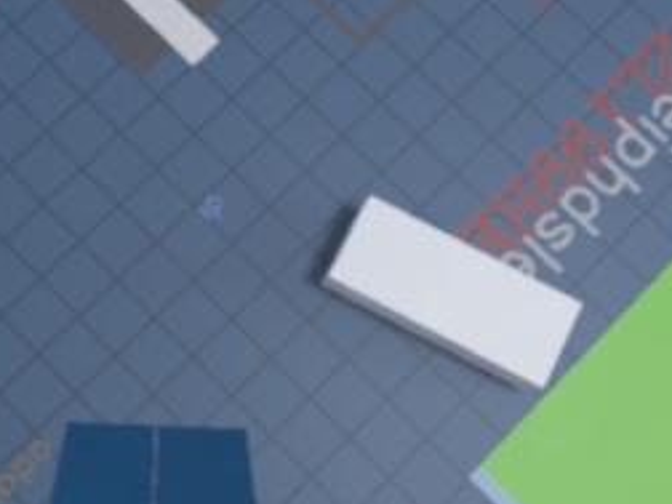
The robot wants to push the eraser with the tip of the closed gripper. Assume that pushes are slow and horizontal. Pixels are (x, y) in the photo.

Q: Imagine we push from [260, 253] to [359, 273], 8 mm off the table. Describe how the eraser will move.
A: It slides along with almost no turn.
